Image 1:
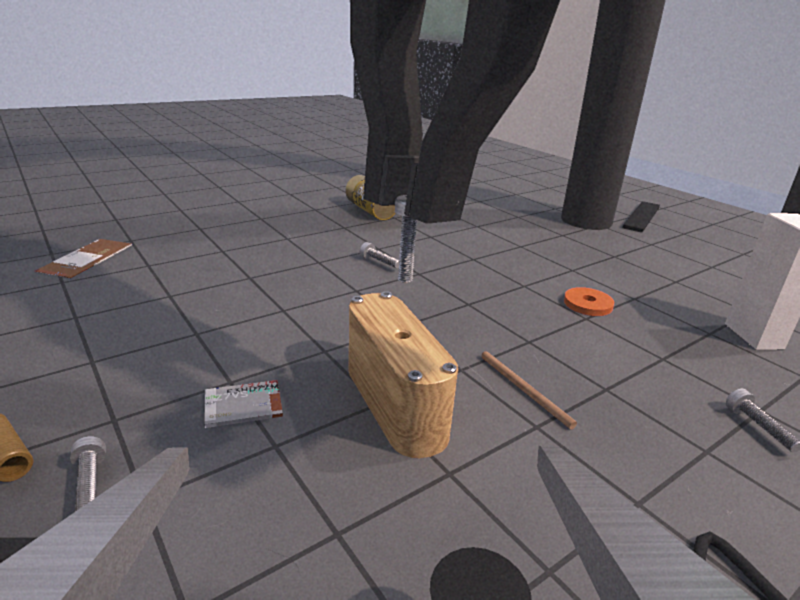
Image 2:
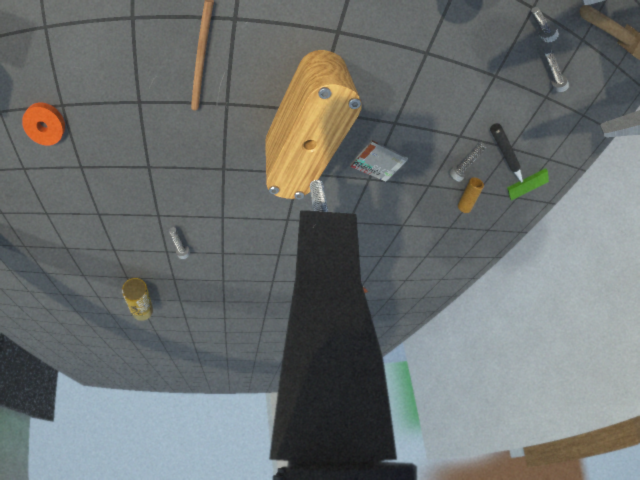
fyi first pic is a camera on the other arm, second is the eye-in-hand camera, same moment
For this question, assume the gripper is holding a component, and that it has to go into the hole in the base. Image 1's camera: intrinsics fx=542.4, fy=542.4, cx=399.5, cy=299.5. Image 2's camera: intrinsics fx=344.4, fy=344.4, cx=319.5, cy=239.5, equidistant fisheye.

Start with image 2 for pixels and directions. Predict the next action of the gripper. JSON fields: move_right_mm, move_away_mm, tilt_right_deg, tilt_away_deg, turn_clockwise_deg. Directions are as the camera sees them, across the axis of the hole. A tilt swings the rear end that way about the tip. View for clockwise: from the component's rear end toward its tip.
{"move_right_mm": 0.0, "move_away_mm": -0.1, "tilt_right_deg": 0, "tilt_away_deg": 0, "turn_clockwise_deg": 0}
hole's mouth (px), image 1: (402, 334)
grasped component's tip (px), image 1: (405, 279)
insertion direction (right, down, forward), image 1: [-0.05, 0.88, 0.47]
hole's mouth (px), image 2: (310, 146)
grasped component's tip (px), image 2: (316, 184)
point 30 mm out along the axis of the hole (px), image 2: (317, 191)
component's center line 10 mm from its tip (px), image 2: (319, 201)
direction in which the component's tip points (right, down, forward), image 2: [-0.12, -0.82, 0.56]
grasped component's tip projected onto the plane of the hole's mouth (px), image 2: (310, 146)
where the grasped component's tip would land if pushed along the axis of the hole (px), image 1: (402, 333)
